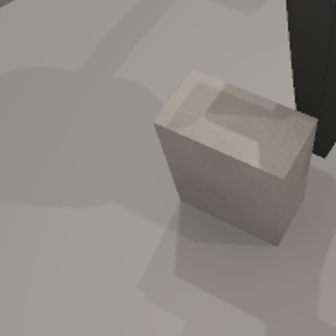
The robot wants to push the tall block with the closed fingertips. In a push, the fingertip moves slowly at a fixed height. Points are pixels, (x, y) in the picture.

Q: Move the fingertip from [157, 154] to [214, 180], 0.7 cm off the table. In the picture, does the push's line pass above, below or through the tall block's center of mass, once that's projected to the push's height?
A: Through it

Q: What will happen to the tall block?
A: It slides along with almost no turn.
